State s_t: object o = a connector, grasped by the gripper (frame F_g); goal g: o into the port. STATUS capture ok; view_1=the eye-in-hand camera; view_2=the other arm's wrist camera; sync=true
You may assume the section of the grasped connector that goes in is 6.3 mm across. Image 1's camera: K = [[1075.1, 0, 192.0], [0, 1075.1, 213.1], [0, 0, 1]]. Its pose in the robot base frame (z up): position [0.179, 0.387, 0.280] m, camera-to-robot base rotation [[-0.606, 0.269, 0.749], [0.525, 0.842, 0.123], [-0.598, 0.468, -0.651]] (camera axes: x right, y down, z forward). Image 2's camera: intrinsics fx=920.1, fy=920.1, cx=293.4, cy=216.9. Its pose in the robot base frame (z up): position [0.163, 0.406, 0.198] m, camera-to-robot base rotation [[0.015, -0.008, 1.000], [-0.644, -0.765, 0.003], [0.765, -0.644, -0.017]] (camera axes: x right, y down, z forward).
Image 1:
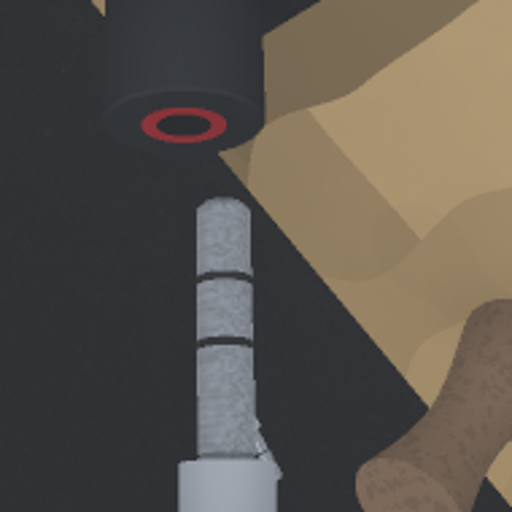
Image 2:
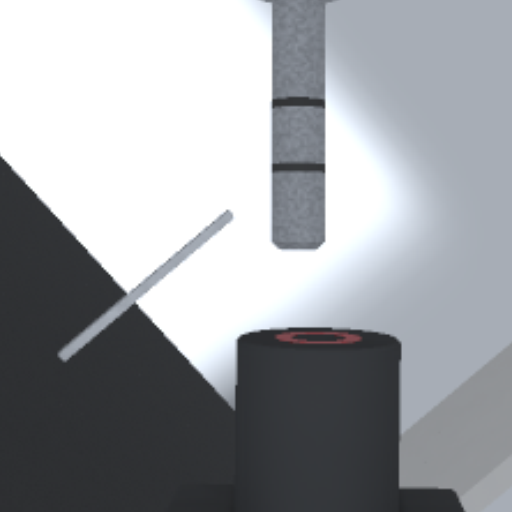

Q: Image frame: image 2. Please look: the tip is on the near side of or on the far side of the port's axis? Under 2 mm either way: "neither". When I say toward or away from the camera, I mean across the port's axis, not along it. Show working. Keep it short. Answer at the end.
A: Image 2: tip at (298, 249), port at (318, 337)
Image 1: tip at (222, 204), port at (183, 125)
Let g be the gap along the axis, d the offset away from image 2's camera, and s the offset to the right in image 2
s ≈ -2.6 mm
In image 2 it looks 10.3 mm out along the axis: 0.99 g + 0.14 d = 10.3
In image 1 it looks 4.6 mm across the axis (right is positive): -0.6 d - 0.8 s = 4.6
Solving: g = 11.0 mm, d = -4.2 mm
So: Near side
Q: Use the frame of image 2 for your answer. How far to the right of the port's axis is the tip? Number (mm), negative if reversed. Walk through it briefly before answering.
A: Tip at (298, 249), port at (318, 337)
Gap along the axis ≈ 10.9 mm
Pushed straight in, it lands at (296, 342)
Its miss has a component of 21.6 px left
Scale that way ≈ 8.34 px/mm
Offset = 21.6 / 8.34 = 2.6 mm
So: -2.6
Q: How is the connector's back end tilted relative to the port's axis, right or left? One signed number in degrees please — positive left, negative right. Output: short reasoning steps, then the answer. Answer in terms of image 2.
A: Tip at (298, 249)
20 mm back along its center line: (298, 79)
If it were straight, that would be at (300, 79)
The difference has a component of 1.8 px left
At about 8.5 px/mm, that's 1.8 / 8.5 = 0.2 mm
Its back end leans asin(0.2 / 20) = 1° that way, so its tip points right
So: 1
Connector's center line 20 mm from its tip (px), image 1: (225, 372)
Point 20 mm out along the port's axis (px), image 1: (184, 282)
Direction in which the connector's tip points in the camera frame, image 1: [-0.01, -0.95, 0.32]
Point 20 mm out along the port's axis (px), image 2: (320, 174)
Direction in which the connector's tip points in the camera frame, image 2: [0.00, 1.00, -0.01]
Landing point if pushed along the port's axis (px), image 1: (221, 119)
